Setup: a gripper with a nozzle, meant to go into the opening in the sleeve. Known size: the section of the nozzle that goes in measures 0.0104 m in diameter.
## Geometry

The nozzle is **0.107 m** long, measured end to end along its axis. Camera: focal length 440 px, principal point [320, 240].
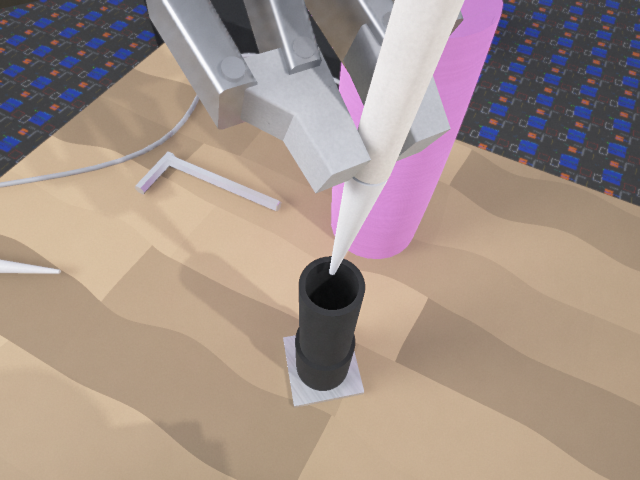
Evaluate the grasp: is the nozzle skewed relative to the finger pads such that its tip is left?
Yes
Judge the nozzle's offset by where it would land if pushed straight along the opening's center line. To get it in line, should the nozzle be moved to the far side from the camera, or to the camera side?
To the camera side, 4.7 mm.
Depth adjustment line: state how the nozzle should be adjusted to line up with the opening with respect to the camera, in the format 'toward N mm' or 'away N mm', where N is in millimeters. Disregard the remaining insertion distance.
toward 4.7 mm
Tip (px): [332, 272]
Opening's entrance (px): [331, 285]
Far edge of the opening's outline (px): [334, 261]
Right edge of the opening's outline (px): [358, 288]
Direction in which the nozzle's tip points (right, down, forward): [-0.14, 0.53, 0.84]
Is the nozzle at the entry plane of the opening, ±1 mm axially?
Yes
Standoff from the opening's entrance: 0.3 mm
